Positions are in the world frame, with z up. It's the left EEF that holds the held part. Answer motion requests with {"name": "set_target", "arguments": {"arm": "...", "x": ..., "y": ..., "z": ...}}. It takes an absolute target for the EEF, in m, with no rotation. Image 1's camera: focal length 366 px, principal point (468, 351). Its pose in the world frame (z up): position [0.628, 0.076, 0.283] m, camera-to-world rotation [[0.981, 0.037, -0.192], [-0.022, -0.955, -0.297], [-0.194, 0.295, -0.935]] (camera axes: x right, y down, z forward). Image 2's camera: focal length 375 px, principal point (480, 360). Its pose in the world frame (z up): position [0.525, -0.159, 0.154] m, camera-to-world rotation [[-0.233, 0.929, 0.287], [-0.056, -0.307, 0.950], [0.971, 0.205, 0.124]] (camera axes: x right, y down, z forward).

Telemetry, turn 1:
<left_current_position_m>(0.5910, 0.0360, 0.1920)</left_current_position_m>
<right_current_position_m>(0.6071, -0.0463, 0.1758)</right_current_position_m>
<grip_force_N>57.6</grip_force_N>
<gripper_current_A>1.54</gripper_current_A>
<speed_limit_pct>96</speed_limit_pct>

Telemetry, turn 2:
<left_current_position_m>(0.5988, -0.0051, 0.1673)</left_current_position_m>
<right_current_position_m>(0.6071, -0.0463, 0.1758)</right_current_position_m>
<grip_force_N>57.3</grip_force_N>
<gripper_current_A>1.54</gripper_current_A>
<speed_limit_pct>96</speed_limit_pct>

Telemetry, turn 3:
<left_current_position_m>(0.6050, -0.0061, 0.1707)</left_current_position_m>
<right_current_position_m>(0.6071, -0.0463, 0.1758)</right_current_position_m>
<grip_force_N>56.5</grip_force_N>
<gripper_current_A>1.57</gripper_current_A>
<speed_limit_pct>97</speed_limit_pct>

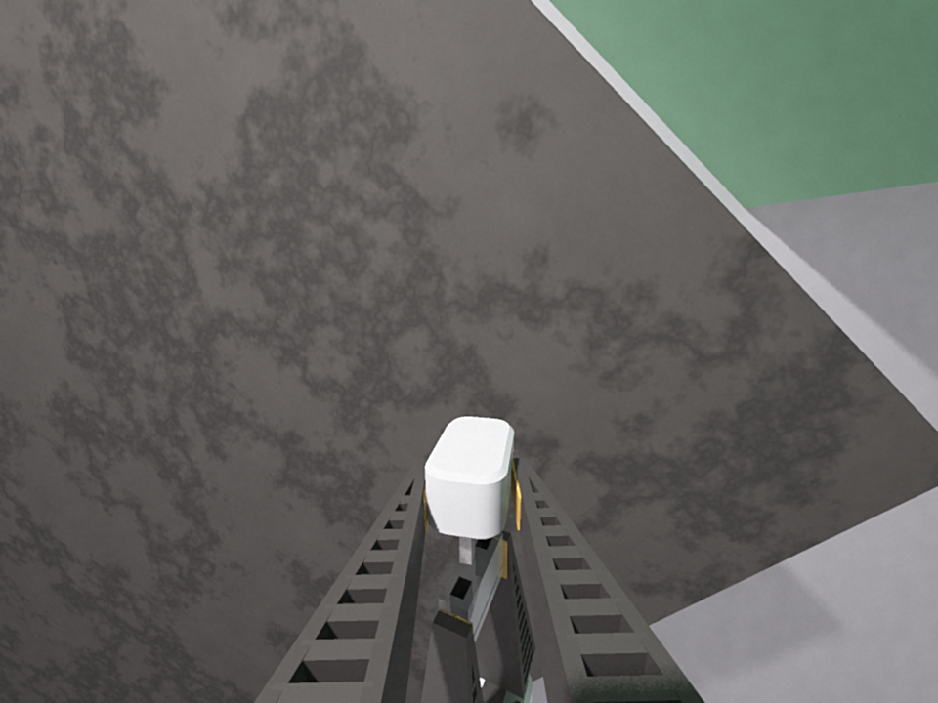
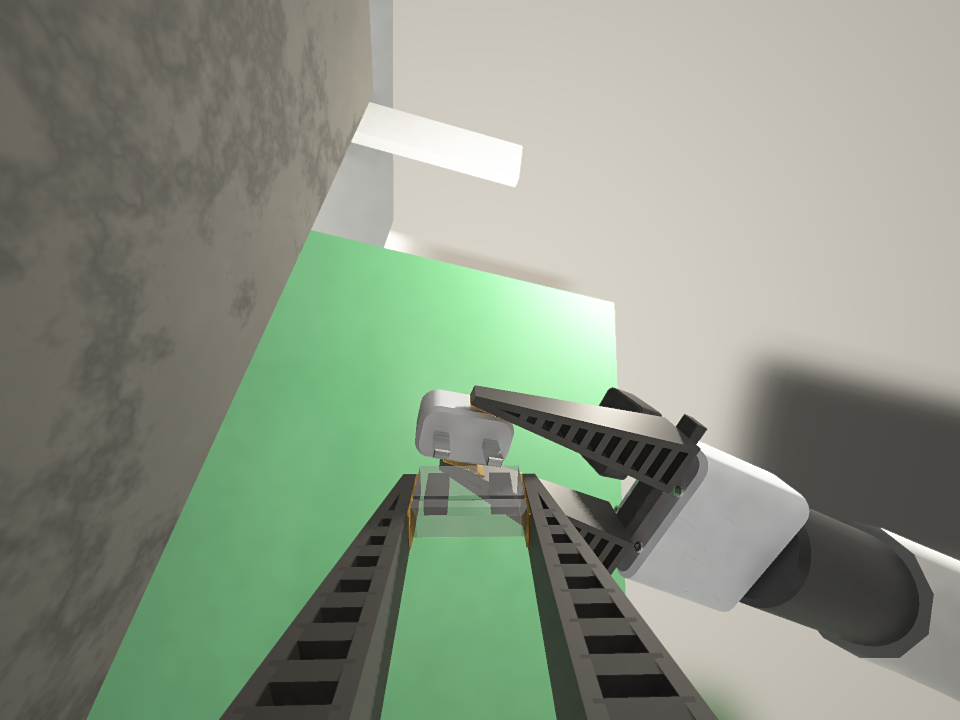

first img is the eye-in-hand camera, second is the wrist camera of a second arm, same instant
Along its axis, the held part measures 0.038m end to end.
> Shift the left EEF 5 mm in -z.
{"name": "set_target", "arguments": {"arm": "left", "x": 0.6050, "y": -0.0061, "z": 0.1657}}

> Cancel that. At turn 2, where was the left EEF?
(0.5988, -0.0051, 0.1673)
